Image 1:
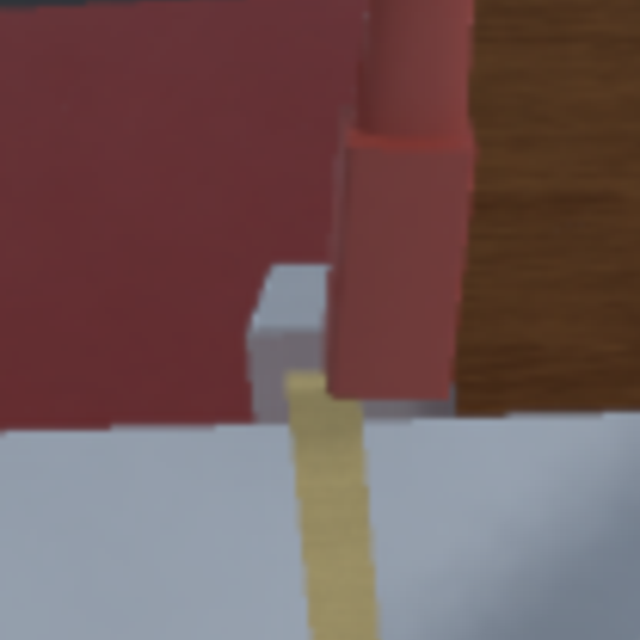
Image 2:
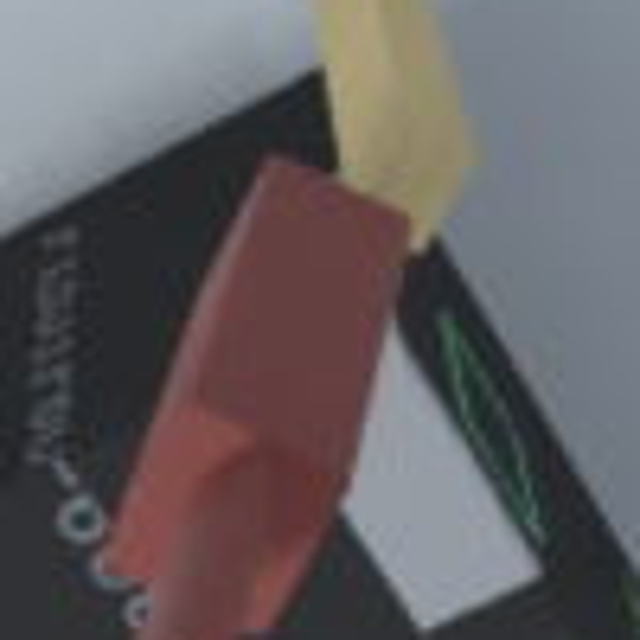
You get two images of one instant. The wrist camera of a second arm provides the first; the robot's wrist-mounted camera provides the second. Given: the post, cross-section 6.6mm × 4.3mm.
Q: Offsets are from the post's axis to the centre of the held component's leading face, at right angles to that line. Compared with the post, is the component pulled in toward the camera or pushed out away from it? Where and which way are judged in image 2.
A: Pushed out

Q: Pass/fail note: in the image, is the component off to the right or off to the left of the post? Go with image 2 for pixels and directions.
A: Off to the left

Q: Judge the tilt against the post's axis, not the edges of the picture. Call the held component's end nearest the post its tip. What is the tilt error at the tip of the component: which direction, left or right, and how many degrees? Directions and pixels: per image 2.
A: Right, 12.5°

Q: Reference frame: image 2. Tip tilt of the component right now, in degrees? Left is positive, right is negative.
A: -12.5°
